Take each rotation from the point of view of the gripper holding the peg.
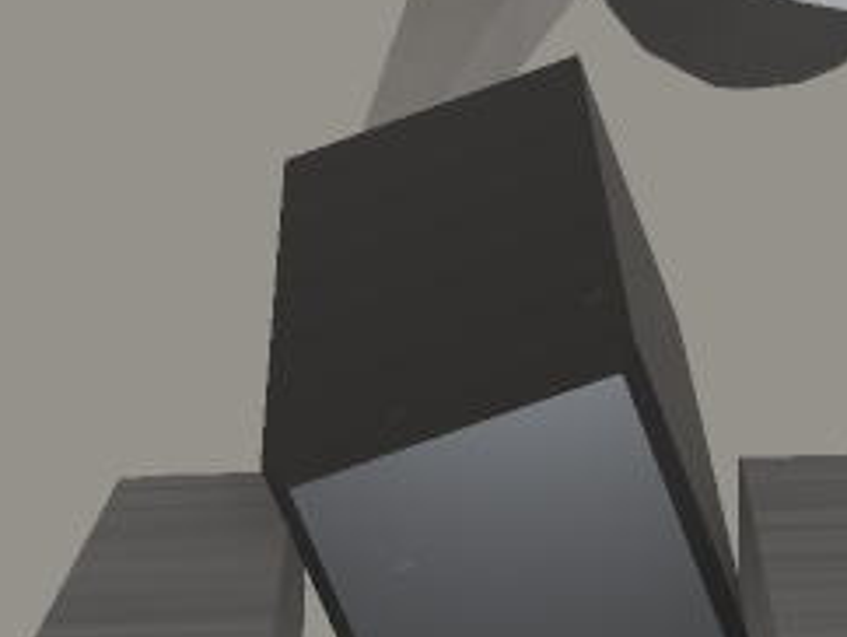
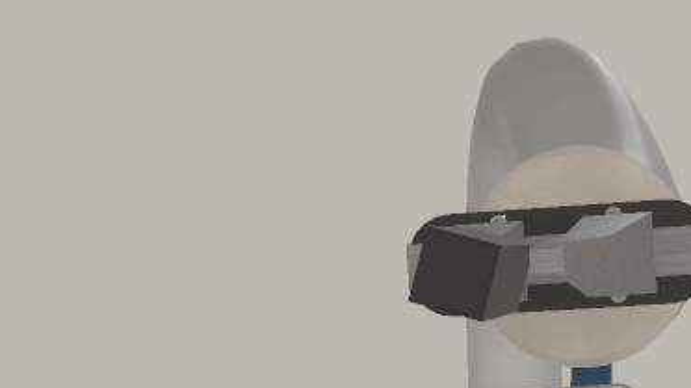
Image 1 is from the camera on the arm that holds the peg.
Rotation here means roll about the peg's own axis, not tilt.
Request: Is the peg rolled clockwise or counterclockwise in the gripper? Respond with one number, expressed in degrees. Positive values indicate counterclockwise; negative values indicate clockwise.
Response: 18

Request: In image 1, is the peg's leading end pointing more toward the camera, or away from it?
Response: Away
